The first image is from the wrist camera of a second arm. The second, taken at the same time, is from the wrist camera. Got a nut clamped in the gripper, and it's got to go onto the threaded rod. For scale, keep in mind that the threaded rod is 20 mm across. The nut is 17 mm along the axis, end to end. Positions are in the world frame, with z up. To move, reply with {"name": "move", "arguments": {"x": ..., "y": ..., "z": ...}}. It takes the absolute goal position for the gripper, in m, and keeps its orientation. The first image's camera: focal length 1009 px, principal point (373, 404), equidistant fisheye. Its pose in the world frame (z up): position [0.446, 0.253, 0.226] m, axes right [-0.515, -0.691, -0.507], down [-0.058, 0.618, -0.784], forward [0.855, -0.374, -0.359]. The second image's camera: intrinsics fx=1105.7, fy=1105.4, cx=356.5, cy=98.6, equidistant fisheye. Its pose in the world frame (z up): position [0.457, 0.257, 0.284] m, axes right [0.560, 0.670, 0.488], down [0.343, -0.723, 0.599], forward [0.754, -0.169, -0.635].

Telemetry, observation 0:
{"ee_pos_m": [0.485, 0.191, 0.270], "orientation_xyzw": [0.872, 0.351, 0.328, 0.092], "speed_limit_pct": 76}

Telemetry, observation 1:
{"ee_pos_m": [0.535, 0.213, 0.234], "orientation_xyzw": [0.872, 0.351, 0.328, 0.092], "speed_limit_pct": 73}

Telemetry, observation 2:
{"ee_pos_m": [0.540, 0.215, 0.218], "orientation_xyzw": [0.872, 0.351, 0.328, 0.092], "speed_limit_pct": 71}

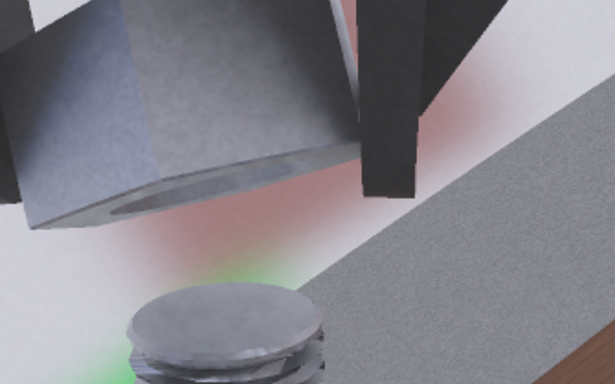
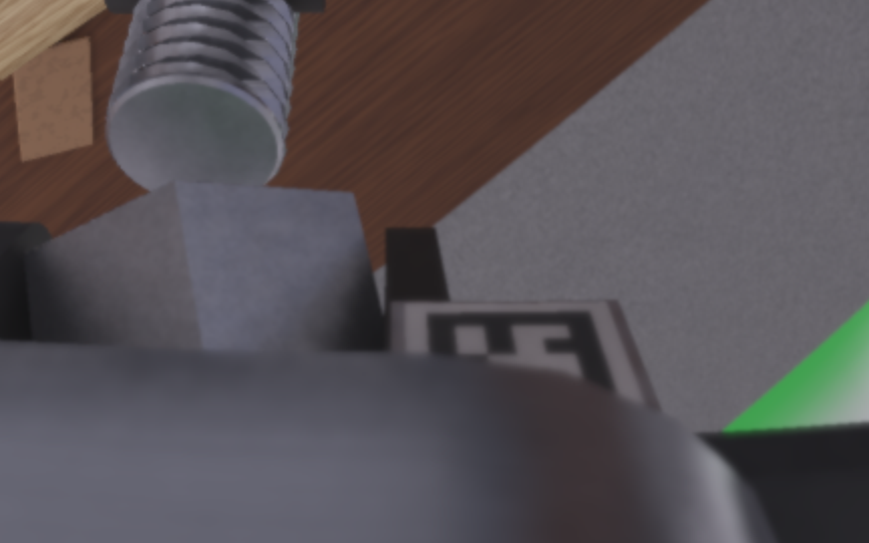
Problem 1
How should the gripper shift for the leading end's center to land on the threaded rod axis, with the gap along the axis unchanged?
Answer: {"name": "move", "arguments": {"x": 0.535, "y": 0.217, "z": 0.217}}
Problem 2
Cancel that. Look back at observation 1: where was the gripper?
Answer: [0.535, 0.213, 0.234]
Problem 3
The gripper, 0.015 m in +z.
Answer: {"name": "move", "arguments": {"x": 0.540, "y": 0.215, "z": 0.233}}
